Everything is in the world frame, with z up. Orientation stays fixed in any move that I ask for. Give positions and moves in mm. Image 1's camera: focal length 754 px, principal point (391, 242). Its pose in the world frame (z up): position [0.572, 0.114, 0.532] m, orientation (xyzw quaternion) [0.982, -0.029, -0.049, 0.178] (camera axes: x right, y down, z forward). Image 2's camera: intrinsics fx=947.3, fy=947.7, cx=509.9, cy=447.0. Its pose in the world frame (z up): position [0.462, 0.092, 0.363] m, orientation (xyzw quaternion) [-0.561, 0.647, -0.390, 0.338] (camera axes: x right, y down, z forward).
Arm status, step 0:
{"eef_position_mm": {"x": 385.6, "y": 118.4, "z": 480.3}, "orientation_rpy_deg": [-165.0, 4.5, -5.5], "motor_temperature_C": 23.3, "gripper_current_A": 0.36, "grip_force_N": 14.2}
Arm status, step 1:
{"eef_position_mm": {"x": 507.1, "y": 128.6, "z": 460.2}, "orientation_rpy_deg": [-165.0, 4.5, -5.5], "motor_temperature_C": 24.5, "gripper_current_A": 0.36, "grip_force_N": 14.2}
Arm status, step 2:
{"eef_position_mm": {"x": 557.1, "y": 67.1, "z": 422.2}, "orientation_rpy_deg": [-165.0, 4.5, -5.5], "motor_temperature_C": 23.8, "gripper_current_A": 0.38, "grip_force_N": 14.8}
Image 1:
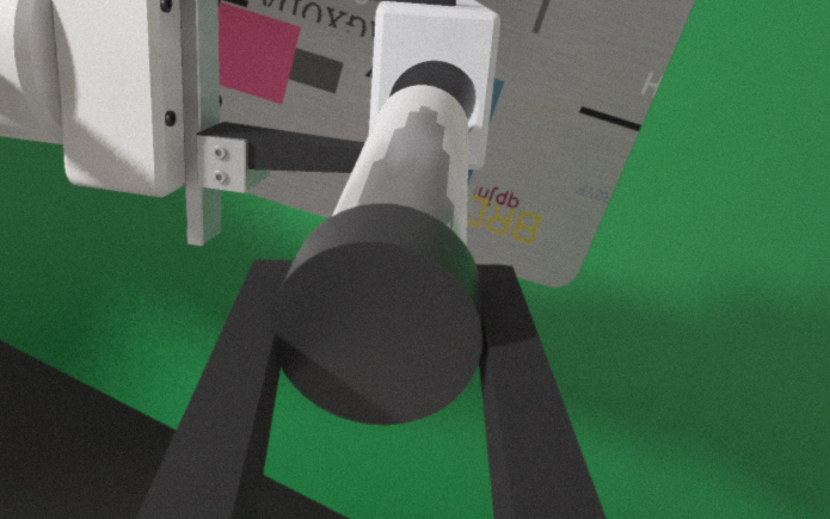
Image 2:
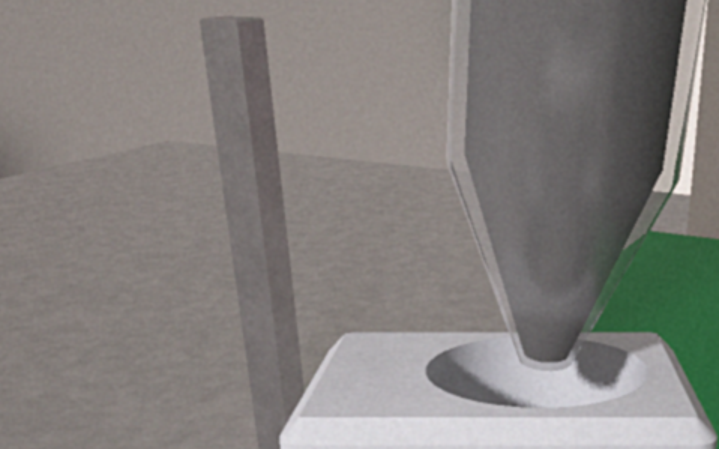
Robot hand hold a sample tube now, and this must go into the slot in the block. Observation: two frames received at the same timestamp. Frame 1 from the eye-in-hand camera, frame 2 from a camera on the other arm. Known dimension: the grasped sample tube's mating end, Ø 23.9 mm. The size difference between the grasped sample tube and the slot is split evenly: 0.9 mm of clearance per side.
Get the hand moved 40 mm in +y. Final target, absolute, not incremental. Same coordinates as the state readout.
{"x": 557.1, "y": 107.1, "z": 422.2}
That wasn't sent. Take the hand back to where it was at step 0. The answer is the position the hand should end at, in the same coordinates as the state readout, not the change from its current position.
{"x": 385.6, "y": 118.4, "z": 480.3}
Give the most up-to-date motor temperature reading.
23.8 C
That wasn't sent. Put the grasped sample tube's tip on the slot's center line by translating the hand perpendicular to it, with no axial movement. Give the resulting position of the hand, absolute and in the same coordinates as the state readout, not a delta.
{"x": 559.1, "y": 67.7, "z": 422.0}
